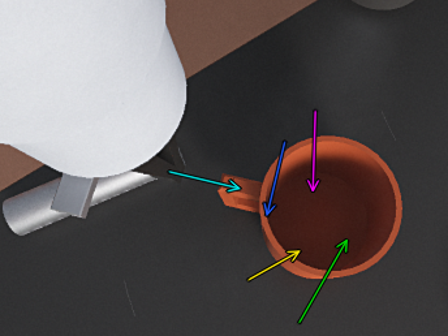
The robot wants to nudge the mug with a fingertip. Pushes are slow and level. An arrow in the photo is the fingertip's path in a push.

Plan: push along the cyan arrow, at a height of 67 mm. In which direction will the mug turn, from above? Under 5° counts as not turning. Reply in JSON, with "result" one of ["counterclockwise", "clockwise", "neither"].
{"result": "neither"}
